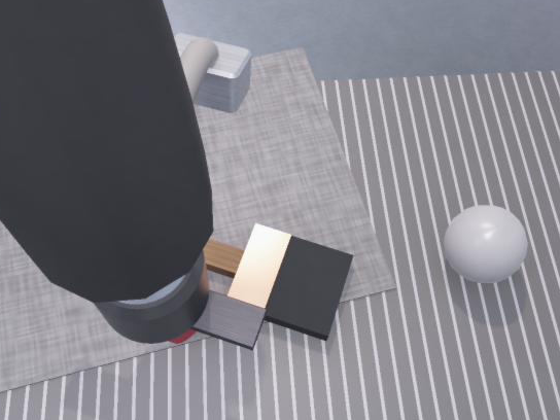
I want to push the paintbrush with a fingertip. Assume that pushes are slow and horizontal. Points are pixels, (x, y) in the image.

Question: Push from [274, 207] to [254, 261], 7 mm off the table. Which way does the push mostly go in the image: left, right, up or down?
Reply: down

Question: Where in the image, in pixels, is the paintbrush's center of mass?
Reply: [252, 268]

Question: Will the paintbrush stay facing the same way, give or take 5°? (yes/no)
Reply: yes
